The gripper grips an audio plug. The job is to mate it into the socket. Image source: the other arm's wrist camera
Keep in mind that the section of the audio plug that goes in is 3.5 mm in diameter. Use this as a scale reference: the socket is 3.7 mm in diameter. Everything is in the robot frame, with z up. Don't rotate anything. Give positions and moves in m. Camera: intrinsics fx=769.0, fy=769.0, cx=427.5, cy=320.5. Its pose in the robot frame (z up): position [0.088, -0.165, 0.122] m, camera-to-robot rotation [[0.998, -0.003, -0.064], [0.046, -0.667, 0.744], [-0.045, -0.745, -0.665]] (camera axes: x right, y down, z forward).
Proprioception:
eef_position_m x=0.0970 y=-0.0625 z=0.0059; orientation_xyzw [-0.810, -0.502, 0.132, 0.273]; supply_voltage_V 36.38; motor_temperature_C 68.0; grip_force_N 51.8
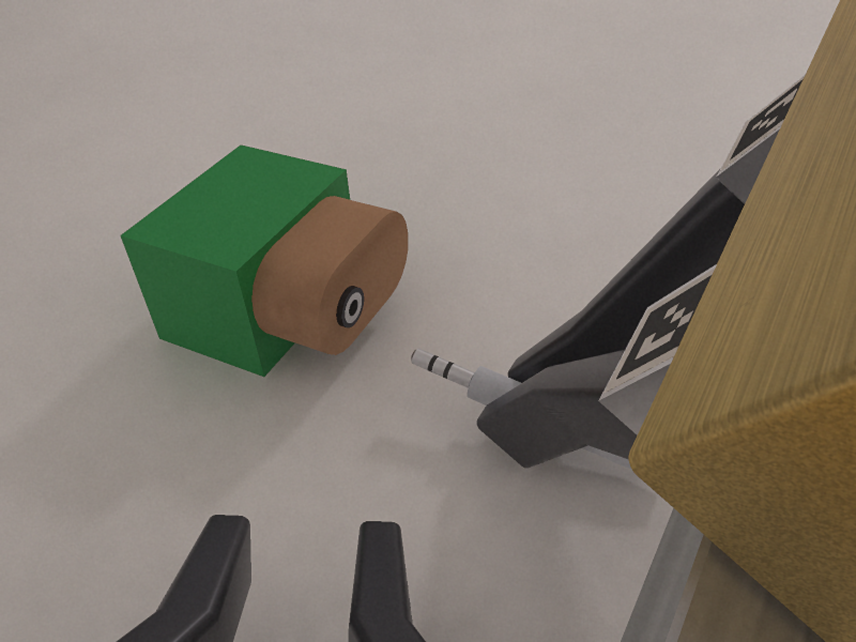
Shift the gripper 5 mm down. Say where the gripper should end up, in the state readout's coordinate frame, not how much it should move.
x=0.0970 y=-0.0625 z=0.0009
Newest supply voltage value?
36.38 V
